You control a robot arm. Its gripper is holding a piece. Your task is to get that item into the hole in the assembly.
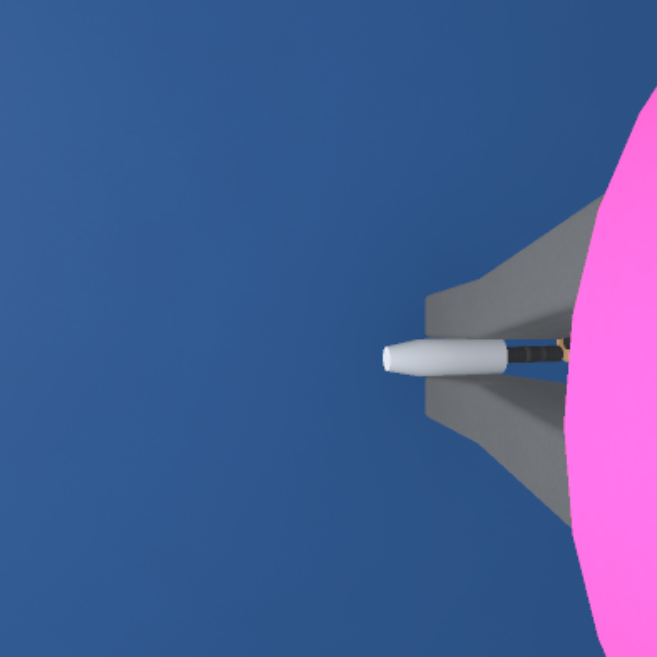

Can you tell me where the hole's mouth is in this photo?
(568, 340)
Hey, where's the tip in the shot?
(560, 353)
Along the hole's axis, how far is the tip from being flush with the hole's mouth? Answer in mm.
1.4 mm
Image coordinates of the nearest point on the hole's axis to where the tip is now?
(561, 340)
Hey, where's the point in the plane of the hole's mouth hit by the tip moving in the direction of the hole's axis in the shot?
(566, 353)
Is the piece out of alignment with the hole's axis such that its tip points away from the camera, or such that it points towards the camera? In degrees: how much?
away, 1°
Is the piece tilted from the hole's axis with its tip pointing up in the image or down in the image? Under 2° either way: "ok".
ok
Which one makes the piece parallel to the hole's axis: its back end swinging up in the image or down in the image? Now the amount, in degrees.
up, 1°
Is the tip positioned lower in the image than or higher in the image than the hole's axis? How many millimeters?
lower, 2.8 mm
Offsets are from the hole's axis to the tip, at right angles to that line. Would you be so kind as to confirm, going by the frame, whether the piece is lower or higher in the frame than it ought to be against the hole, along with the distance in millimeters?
Lower, 2.8 mm
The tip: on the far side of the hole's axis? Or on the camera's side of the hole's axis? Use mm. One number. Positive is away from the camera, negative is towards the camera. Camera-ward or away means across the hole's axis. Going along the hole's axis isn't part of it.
0.6
